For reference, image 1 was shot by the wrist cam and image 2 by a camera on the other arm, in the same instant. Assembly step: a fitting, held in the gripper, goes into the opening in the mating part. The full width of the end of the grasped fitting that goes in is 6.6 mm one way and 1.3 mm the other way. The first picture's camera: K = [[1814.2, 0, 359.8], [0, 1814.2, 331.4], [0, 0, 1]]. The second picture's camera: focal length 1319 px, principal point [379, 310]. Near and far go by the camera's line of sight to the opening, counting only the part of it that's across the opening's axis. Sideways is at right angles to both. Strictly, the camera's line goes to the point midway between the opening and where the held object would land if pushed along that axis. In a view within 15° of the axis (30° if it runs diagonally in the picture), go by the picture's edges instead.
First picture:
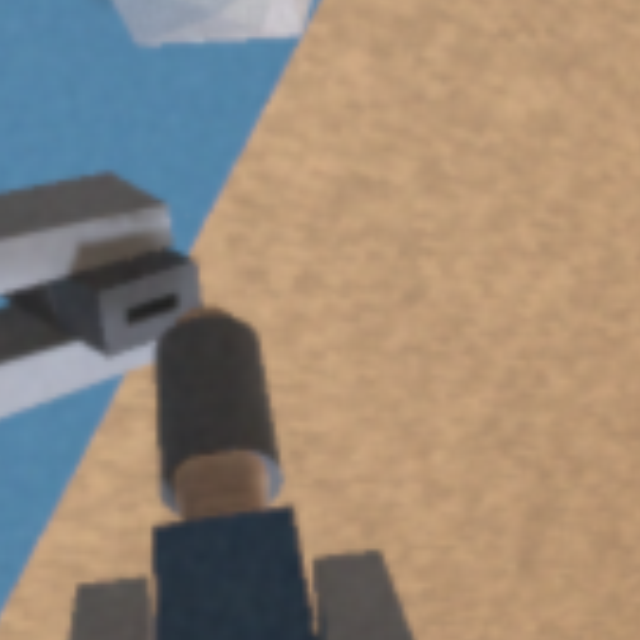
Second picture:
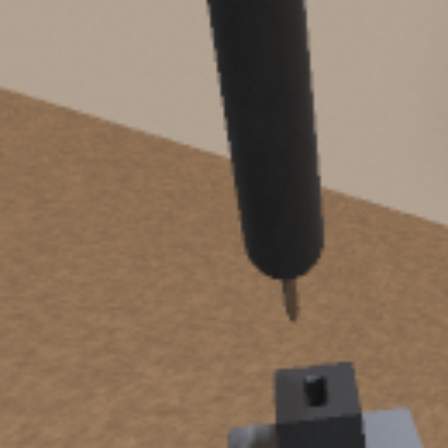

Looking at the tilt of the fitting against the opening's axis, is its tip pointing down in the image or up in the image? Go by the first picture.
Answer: Up
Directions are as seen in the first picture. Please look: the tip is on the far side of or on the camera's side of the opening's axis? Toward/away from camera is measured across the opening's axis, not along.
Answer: Far side
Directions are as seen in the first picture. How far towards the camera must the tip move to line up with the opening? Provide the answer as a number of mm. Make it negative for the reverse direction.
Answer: +1
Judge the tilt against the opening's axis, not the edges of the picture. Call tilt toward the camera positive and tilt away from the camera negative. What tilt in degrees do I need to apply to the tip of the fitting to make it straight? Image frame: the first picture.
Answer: +23.3°
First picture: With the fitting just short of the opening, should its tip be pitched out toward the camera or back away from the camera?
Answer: Out toward the camera
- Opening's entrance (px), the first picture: [153, 308]
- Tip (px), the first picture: [203, 308]
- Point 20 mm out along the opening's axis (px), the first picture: [244, 355]
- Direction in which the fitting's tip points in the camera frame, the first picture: [-0.12, -0.39, 0.91]
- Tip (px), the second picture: [292, 312]
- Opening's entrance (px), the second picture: [315, 390]
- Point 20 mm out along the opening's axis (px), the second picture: [293, 199]
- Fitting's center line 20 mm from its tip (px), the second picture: [275, 167]
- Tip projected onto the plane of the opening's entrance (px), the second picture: [301, 383]
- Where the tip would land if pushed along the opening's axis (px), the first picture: [169, 292]
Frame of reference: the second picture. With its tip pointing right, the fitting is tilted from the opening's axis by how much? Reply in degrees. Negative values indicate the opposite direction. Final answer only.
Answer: -0.2
